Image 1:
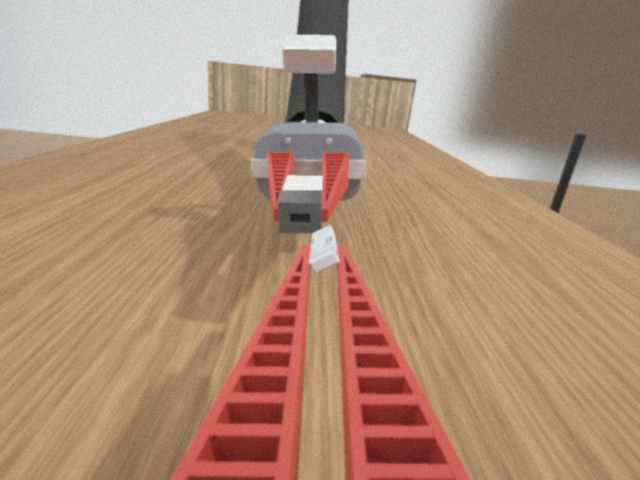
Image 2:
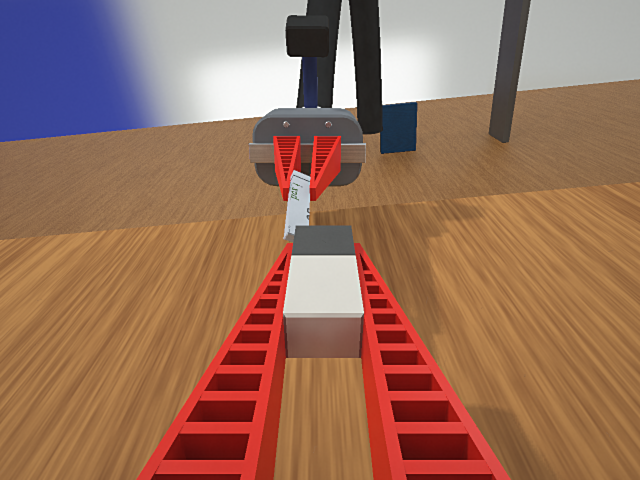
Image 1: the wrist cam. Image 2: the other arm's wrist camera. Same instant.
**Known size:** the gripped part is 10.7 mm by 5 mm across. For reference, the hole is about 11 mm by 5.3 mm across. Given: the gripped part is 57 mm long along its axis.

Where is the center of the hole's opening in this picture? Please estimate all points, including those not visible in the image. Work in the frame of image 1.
[300, 218]
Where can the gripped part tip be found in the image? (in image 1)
[323, 233]
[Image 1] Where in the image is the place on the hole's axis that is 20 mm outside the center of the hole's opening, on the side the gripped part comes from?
[297, 232]
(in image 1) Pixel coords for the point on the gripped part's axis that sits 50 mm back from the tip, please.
[324, 257]
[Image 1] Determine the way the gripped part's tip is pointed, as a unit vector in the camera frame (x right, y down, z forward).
[-0.01, -0.20, 0.98]
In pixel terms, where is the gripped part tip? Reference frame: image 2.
[295, 240]
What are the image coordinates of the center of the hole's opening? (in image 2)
[323, 244]
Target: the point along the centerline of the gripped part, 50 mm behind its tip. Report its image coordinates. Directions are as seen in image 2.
[300, 183]
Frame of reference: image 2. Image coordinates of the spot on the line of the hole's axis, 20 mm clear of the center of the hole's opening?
[323, 224]
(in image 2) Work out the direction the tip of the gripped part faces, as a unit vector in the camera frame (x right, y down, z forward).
[0.01, 0.64, -0.76]
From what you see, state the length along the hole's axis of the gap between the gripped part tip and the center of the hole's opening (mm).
11.1 mm
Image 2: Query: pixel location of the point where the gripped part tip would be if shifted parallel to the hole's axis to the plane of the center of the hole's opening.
[294, 252]
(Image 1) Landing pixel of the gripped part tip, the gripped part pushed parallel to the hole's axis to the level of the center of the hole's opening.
[323, 225]
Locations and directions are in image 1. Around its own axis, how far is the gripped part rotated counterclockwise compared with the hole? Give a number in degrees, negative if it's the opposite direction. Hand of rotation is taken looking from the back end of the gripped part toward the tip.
26
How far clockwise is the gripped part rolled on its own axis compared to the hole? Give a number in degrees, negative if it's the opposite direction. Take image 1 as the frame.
-26
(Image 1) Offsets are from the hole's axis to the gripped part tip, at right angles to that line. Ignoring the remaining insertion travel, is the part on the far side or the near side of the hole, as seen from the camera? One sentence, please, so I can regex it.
It is on the far side.
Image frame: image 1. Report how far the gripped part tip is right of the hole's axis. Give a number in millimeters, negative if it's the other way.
13.3
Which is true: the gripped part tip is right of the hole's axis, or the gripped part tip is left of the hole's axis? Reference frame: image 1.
right
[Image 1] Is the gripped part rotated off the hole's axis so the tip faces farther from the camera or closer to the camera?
farther
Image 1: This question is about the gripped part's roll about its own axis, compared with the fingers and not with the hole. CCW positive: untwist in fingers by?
-26°
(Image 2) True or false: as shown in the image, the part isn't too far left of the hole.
False
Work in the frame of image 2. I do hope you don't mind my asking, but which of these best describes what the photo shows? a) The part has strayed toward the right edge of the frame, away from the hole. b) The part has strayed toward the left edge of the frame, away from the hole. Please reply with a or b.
b
